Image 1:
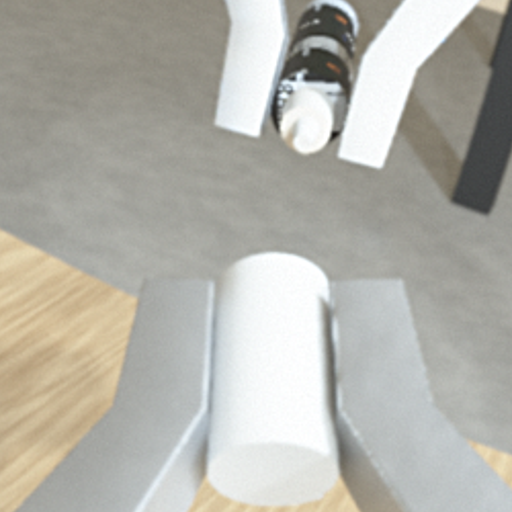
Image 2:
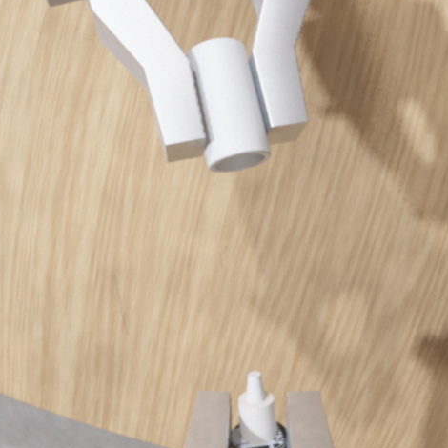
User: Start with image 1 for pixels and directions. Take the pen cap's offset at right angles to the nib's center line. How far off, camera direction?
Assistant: 3 mm too far from the camera.
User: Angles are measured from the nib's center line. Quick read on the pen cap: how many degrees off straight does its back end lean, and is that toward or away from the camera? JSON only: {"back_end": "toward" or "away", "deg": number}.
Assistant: {"back_end": "away", "deg": 19}
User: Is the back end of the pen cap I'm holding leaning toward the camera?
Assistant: No.
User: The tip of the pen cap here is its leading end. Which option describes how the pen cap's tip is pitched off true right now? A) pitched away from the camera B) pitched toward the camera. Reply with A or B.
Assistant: B
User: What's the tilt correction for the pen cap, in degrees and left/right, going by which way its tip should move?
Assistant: 9° right
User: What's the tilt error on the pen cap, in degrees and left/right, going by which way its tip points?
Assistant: 9° left
